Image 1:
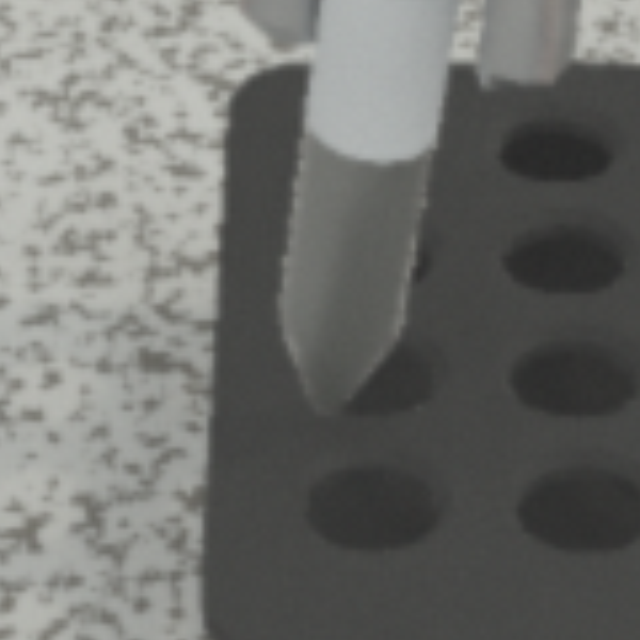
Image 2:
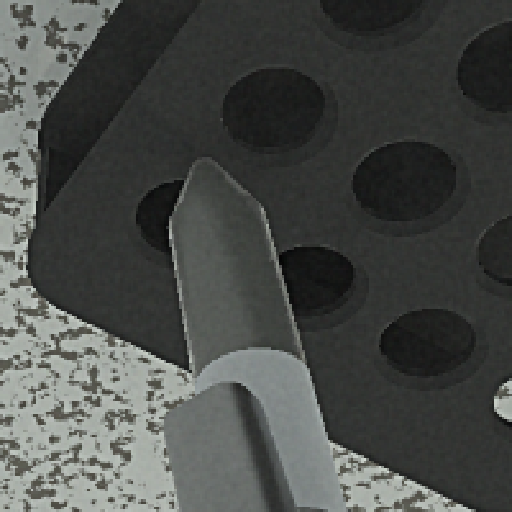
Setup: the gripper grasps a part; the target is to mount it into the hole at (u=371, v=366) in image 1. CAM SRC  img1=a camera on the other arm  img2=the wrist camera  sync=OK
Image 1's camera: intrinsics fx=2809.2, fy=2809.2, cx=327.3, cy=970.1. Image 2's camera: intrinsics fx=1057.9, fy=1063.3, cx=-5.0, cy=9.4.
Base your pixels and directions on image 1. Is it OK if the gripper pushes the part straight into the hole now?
Not yet. Swing the part's tail end 6.9° left and 3.0° away from the camera, pivoting on its leading end. Move the part 4.5 mm right and 9.7 mm away from the camera. Then guide it straight in.
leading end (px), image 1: (326, 405)
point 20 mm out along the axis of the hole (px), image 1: (374, 199)
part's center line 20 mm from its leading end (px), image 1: (352, 243)
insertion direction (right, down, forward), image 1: [0.00, 0.66, 0.75]
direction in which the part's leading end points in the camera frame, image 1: [-0.12, 0.61, 0.78]
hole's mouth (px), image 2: (274, 117)
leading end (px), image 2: (204, 165)
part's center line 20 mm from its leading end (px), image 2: (230, 284)
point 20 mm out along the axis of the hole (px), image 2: (299, 217)
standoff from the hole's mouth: 2.5 mm
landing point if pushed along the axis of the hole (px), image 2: (202, 154)
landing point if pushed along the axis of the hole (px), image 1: (325, 425)
